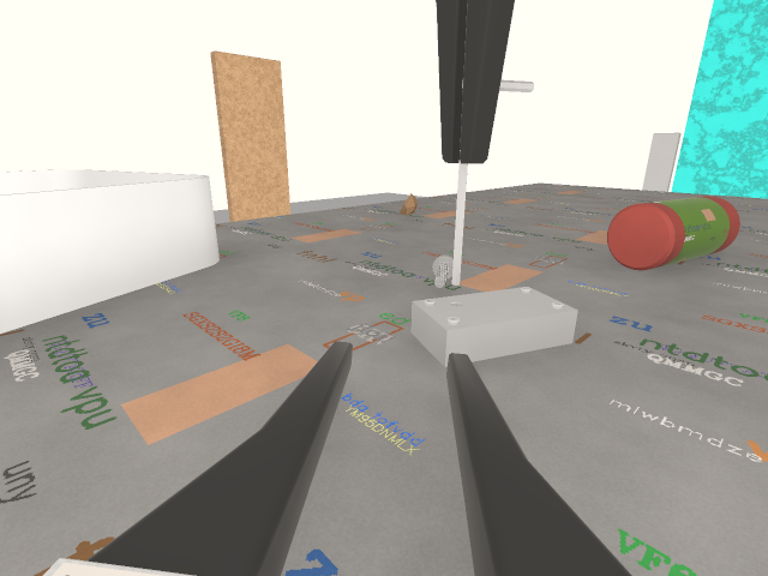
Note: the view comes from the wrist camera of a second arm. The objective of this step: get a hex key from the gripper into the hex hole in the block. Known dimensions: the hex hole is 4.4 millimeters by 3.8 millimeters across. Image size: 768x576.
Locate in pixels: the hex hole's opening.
[456, 304]
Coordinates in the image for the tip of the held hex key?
[455, 284]
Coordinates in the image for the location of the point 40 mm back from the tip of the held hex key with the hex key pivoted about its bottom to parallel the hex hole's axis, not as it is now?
[462, 184]
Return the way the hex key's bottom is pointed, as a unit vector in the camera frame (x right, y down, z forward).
[0.00, 0.95, 0.32]
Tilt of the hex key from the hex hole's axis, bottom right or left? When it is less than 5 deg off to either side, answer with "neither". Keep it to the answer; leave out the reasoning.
neither
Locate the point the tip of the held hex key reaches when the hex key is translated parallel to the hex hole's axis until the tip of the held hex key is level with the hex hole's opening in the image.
[454, 301]
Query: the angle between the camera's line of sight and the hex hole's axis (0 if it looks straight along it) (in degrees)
69 deg
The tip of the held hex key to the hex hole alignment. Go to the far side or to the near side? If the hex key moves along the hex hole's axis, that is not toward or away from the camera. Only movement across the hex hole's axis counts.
Near side
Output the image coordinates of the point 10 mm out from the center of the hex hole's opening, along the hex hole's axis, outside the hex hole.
[457, 280]
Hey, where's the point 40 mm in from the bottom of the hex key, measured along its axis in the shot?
[462, 184]
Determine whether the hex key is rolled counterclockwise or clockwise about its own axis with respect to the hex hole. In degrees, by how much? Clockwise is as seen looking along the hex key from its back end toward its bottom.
Can't tell exactly from this view: probably between 9 deg clockwise and 53 deg counterclockwise. I'd look again from closer, or from another side.
